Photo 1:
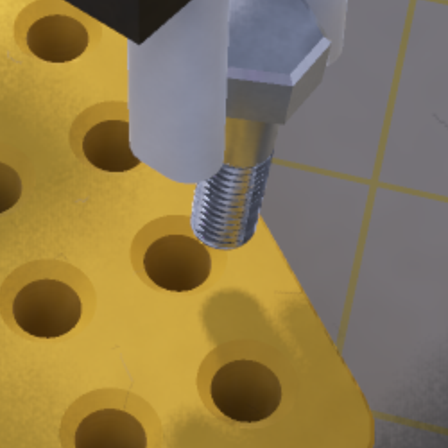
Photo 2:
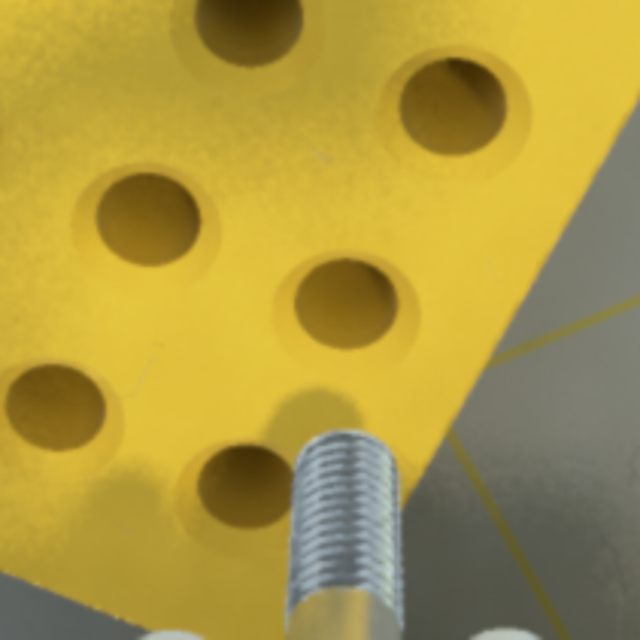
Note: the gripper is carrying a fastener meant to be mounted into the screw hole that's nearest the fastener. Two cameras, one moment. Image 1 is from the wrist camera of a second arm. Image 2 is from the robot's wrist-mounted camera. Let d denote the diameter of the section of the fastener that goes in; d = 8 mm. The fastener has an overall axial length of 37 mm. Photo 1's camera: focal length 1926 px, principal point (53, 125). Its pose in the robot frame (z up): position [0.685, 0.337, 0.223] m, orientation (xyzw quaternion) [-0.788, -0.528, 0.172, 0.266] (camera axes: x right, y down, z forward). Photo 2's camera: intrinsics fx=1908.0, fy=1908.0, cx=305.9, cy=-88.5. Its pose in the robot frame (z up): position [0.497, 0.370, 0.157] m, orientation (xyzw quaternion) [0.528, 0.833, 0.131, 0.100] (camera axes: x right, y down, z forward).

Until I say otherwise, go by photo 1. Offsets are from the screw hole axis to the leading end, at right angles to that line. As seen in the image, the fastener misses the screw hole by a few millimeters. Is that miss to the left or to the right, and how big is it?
To the right, 4.8 mm
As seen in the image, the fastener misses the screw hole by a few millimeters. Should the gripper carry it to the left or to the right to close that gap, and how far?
To the left, 4.8 mm
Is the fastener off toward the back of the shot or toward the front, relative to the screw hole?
Toward the front
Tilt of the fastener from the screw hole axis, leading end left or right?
Left
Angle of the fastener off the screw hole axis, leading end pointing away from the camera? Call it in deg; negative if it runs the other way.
1
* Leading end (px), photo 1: (222, 223)
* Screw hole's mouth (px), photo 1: (178, 254)
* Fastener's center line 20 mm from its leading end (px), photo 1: (242, 125)
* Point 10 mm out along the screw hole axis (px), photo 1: (183, 209)
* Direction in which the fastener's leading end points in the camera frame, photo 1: [-0.04, 0.58, 0.82]
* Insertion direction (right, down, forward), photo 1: [-0.01, 0.60, 0.80]
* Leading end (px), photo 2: (346, 468)
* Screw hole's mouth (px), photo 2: (346, 316)
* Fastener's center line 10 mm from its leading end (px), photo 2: (345, 558)
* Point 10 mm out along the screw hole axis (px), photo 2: (344, 385)
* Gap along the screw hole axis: 12.5 mm
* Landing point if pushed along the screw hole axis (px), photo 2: (347, 377)
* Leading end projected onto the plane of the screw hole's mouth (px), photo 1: (214, 280)
